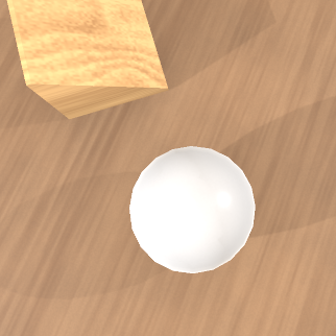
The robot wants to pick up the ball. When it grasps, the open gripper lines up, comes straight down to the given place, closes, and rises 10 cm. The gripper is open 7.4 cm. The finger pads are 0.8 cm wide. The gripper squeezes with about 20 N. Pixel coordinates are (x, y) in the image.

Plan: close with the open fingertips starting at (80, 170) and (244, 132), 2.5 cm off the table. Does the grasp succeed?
No.
